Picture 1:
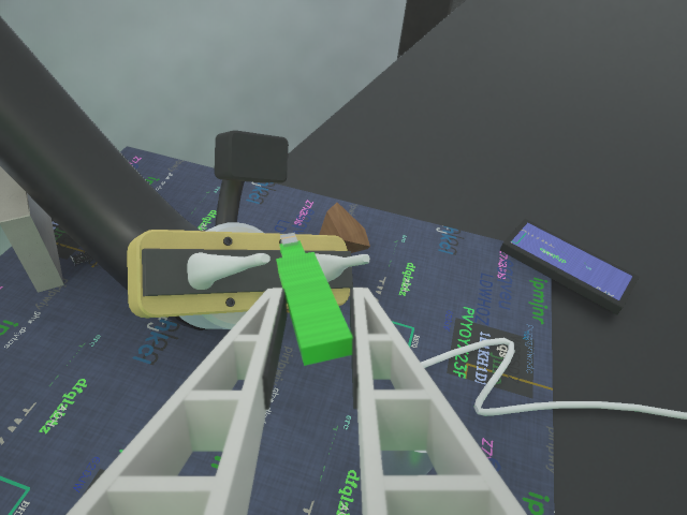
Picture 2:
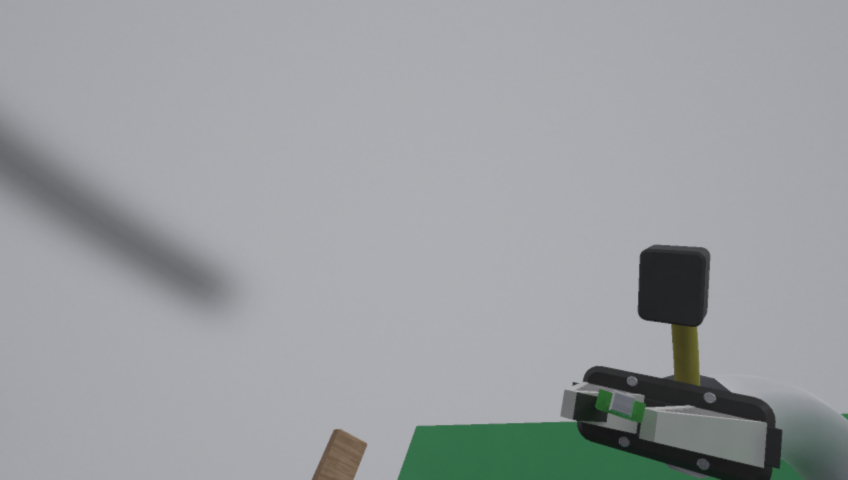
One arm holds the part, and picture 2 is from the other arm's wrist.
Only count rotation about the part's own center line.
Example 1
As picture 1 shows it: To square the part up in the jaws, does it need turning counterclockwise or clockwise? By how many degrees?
clockwise, 5 degrees
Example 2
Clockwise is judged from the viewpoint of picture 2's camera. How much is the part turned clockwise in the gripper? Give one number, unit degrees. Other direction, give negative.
+5
